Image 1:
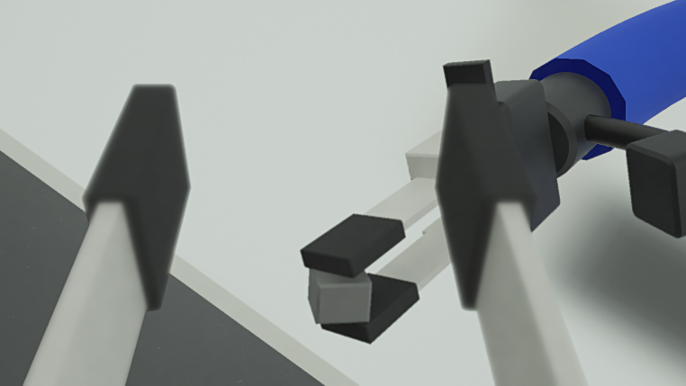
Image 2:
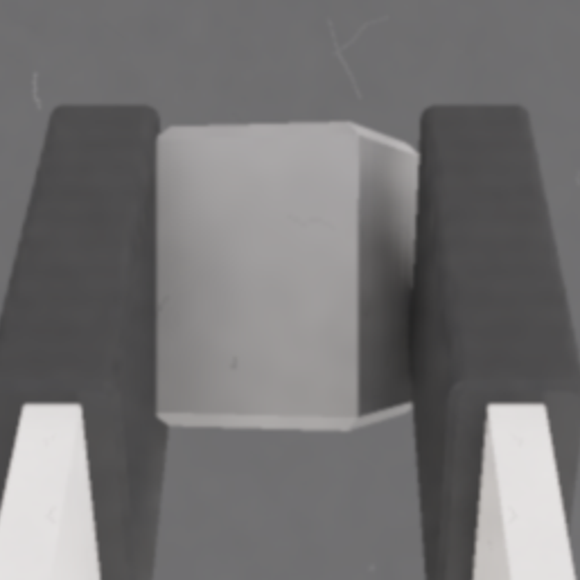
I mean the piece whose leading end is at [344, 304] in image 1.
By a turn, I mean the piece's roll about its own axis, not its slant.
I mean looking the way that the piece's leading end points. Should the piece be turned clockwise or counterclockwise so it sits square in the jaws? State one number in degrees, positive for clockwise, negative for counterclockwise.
17
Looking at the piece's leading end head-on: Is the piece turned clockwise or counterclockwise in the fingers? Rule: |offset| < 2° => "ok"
clockwise
